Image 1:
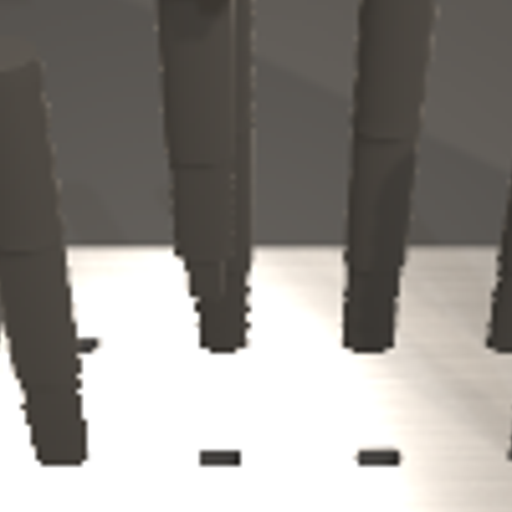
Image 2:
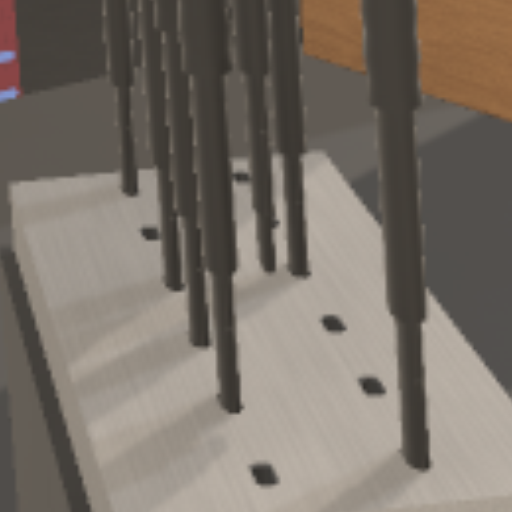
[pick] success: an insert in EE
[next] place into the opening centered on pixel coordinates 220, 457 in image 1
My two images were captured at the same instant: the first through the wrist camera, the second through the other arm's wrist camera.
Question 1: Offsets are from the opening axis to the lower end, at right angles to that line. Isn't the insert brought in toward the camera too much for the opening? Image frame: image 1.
No
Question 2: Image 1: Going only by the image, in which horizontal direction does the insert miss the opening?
Leftward
